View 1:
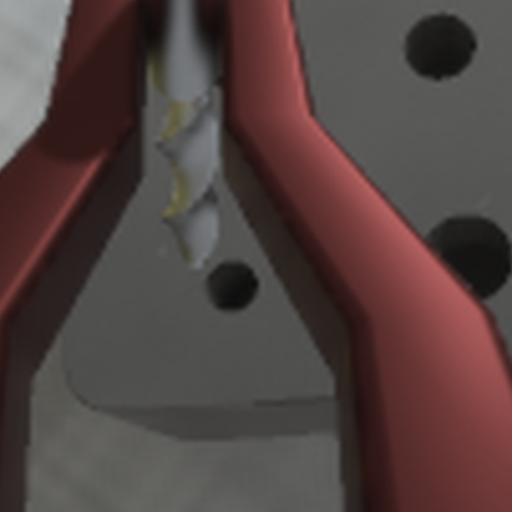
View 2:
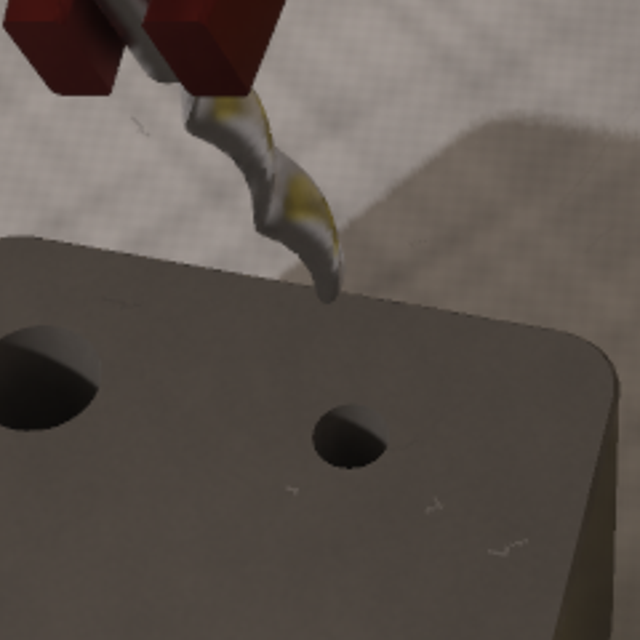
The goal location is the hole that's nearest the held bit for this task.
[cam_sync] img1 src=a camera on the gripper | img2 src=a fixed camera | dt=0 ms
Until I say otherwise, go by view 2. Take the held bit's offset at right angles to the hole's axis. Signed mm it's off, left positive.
0.8 mm

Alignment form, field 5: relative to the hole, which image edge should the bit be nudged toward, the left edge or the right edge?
Right edge

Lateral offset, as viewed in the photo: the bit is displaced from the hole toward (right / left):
Left

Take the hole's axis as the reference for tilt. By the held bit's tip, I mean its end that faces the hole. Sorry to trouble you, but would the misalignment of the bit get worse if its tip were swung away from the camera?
Yes

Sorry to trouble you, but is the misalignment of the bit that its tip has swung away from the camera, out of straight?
Yes

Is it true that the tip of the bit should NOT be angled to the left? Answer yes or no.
no

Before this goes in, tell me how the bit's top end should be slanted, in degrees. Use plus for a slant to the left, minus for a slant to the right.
-17°

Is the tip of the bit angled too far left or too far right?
Too far right
